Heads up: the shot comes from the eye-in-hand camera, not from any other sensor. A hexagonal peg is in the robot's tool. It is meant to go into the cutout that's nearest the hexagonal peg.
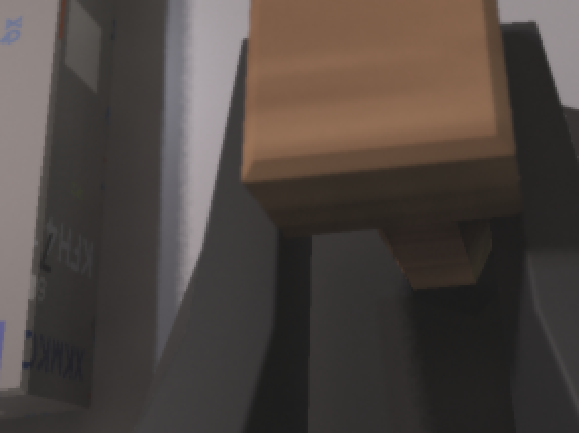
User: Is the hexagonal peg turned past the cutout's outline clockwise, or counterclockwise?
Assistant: counterclockwise
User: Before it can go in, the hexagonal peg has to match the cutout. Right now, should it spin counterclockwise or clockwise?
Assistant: clockwise
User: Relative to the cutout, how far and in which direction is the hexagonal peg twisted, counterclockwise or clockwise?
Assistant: It's twisted 19.7° counterclockwise.
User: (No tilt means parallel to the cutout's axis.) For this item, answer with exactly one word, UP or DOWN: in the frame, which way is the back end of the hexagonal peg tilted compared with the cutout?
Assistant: UP
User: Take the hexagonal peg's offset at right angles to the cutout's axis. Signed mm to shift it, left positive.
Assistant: -1.3 mm
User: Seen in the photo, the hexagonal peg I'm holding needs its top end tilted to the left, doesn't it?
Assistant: No
